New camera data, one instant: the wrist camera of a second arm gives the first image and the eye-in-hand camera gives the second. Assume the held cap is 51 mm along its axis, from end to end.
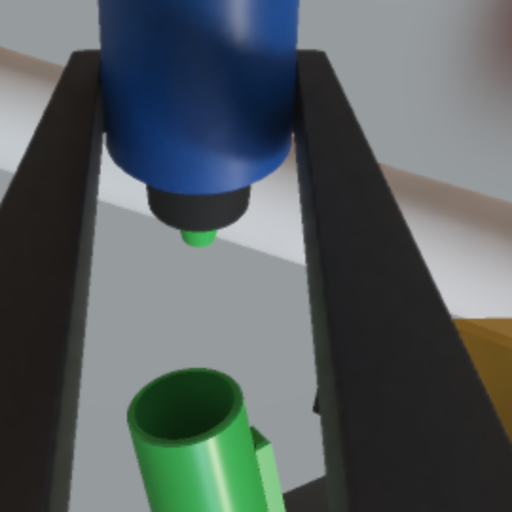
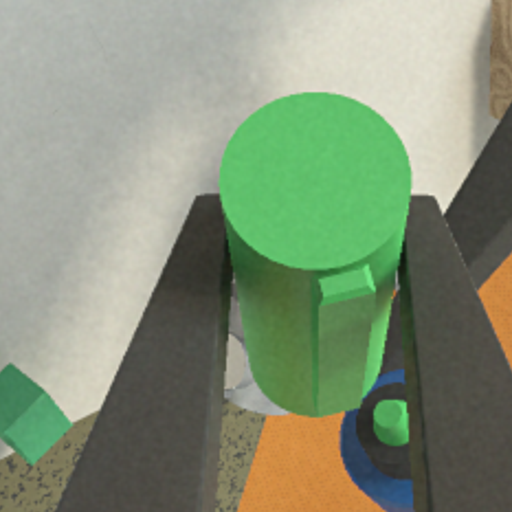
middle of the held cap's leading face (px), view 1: (184,404)
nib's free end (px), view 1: (198,236)
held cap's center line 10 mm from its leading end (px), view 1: (198,464)
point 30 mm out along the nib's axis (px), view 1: (198,415)
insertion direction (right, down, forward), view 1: [-0.01, -0.85, -0.53]
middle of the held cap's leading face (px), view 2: (315,351)
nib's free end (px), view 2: (387,413)
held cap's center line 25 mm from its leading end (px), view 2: (315,282)
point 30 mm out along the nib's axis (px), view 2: (335,351)
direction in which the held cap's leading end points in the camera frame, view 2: [0.01, 0.36, 0.93]
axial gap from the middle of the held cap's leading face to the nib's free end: 29.8 mm
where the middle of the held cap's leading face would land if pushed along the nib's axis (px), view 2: (370,413)
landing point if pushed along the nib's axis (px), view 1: (182,227)
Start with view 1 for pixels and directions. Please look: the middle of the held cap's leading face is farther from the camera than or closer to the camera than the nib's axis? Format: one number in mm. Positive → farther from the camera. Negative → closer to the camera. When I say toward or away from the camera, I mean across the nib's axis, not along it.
+1.6
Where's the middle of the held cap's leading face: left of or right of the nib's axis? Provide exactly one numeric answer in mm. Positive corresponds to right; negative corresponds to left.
-1.8
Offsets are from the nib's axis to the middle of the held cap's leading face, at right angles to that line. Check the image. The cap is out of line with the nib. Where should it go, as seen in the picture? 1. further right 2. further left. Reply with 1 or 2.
1
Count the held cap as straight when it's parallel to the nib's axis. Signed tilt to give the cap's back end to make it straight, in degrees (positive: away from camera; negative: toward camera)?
+10°
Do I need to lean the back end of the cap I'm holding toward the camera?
No.
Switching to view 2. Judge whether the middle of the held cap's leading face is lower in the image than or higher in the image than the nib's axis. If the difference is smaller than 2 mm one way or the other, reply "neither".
neither
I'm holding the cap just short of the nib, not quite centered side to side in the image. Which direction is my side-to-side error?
Leftward.
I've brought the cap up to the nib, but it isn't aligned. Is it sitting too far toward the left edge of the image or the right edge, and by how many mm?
The left edge, 2.4 mm
